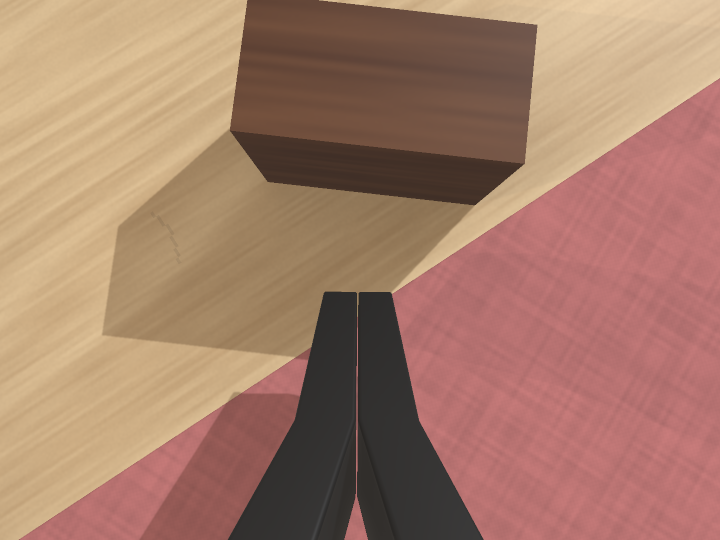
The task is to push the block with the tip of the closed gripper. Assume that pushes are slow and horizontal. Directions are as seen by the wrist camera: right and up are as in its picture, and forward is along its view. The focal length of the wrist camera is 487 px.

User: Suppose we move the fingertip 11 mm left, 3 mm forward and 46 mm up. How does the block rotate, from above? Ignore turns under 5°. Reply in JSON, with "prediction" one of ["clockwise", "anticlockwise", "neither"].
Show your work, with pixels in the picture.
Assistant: The push goes from [357, 331] to [296, 84].
In the picture, it goes mostly up.
The center of mass is at [380, 116].
The push's line passes left of the center of mass.
Pushing up, left of the center of mass, turns it clockwise.
Answer: {"prediction": "clockwise"}
